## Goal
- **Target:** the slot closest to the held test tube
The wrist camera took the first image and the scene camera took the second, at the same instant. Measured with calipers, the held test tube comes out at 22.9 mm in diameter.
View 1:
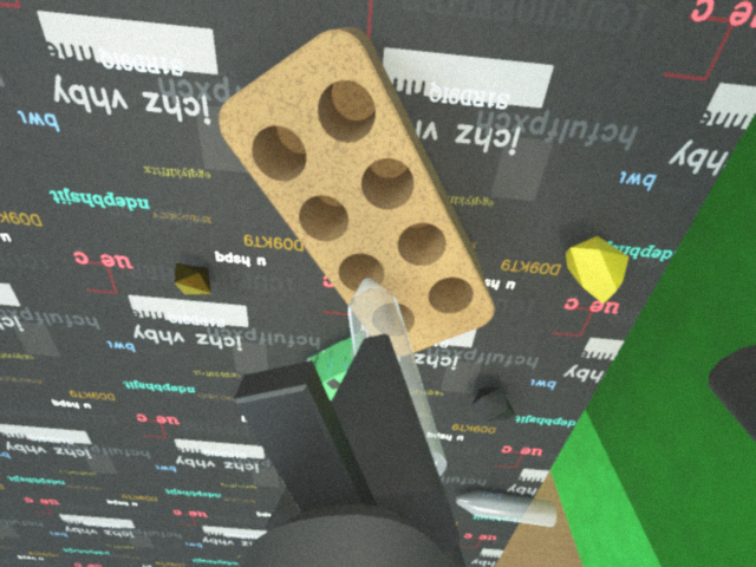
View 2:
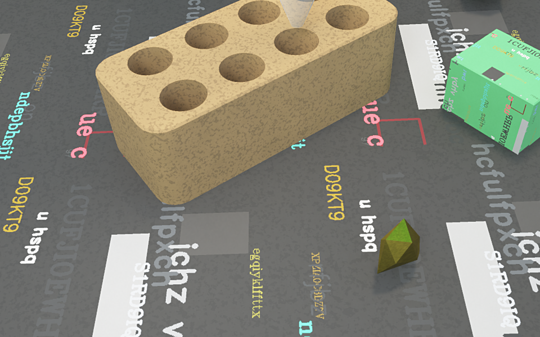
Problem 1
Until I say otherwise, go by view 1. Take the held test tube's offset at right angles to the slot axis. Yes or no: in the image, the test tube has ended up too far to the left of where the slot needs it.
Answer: No

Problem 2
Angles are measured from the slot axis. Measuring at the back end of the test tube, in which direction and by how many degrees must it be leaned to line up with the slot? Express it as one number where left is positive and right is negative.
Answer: +11°

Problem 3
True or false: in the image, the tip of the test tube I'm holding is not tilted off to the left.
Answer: False
